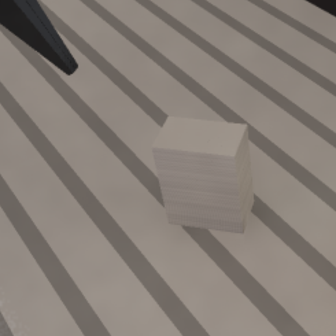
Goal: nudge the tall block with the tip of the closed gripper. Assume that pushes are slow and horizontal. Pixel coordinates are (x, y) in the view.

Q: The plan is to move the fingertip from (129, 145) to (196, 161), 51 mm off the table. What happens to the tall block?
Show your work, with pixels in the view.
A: In the view, it goes mostly right.
The center of mass is at (206, 176). Projected to the push's height, it's at (204, 163).
The push's line passes through the center of mass.
Pushing right, through the center of mass, slides it with almost no turn.
Answer: It slides along with almost no turn.
